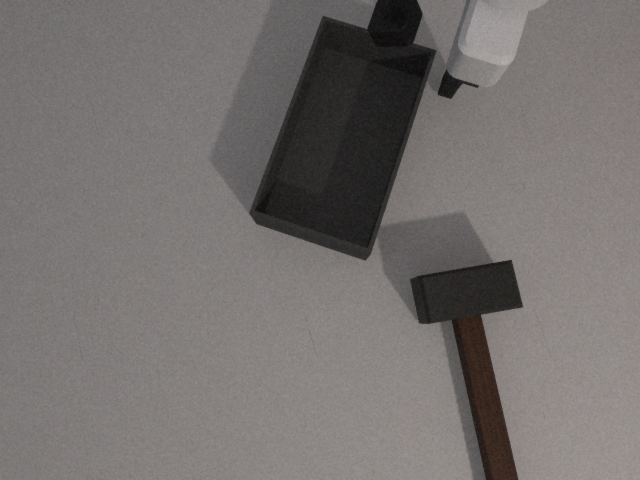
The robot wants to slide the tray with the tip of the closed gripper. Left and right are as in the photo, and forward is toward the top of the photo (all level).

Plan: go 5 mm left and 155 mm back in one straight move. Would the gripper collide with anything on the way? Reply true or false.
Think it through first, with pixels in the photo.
Path of the gripper's tip: [447, 87] to [449, 232]
Height above the table: 6 mm to 6 mm
Nothing is in the way.
Answer: false
